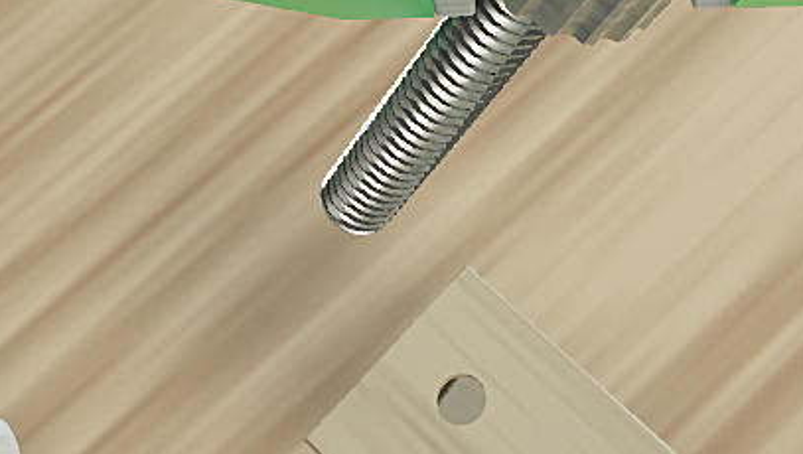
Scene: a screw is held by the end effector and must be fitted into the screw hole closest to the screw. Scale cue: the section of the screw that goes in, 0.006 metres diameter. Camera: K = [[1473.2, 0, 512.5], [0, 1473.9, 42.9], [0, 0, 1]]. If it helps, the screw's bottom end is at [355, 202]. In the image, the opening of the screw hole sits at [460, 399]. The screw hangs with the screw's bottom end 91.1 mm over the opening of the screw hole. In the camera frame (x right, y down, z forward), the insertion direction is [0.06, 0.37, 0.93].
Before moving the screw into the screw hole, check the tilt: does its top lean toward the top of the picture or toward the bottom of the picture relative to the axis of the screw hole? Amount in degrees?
up, 13°
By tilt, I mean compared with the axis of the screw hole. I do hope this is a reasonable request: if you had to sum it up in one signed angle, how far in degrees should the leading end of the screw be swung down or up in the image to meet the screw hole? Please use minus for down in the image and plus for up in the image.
+13°
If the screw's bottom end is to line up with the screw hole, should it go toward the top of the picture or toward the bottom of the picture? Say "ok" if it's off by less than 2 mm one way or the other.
ok
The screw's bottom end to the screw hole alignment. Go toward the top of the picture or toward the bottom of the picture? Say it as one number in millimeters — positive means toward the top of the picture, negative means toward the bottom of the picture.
-1
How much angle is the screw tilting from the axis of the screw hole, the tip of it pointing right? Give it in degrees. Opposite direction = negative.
-29
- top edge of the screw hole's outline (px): [461, 373]
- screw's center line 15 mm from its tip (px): [435, 101]
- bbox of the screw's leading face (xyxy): [319, 168, 390, 236]
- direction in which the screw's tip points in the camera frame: [-0.44, 0.54, 0.72]
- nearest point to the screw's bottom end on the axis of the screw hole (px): [354, 218]
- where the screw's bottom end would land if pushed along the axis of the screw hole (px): [461, 389]
